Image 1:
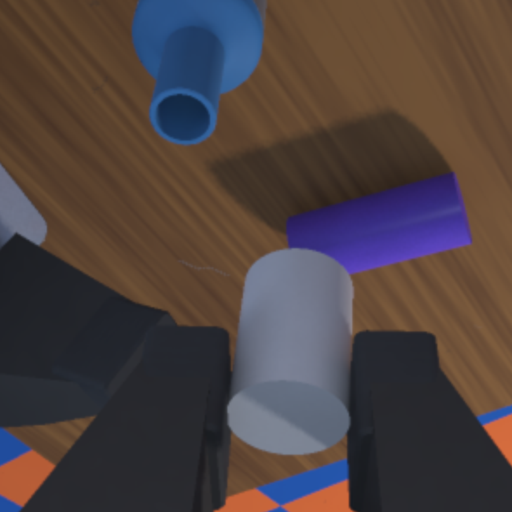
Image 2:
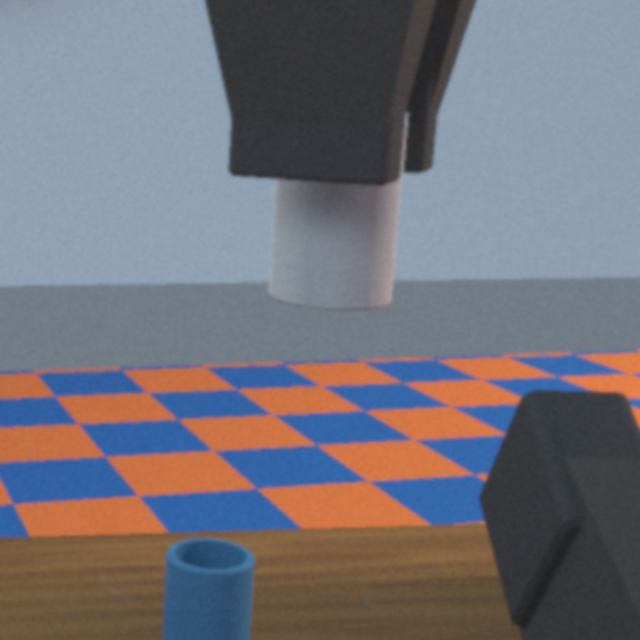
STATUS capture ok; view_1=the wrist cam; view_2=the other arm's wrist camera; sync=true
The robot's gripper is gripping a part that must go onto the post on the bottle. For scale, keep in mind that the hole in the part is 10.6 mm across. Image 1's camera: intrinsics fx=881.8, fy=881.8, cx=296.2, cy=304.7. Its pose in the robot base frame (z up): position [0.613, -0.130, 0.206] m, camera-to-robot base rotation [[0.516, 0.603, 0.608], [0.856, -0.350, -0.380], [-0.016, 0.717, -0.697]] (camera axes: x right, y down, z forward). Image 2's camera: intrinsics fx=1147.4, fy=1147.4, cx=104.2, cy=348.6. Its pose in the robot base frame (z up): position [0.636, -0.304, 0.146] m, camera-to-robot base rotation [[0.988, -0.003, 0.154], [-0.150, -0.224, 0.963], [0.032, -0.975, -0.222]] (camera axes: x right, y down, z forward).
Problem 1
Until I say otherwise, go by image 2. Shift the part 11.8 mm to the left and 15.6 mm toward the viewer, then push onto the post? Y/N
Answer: No. Swing the part's rear end 3° away from the viewer, pivoting on its leading end. Then make that move, and slide it straight on.
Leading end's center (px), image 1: x=298, y=286
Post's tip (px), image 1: x=182, y=117
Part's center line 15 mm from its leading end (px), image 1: x=291, y=373
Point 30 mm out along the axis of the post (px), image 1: x=157, y=253
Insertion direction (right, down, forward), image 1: [0.02, -0.72, 0.70]
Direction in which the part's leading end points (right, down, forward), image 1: [0.06, -0.72, 0.69]
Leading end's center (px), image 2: x=329, y=297
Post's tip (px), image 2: x=210, y=554
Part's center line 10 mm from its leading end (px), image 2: x=335, y=214
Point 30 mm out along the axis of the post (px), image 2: x=224, y=295
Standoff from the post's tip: 27.8 mm
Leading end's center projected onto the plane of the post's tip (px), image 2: x=312, y=515
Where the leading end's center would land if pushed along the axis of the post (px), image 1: x=301, y=161
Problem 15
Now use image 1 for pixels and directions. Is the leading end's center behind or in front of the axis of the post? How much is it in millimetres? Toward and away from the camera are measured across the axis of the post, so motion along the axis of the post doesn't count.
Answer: Behind, 5.6 mm
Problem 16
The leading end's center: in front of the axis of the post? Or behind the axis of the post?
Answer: Behind
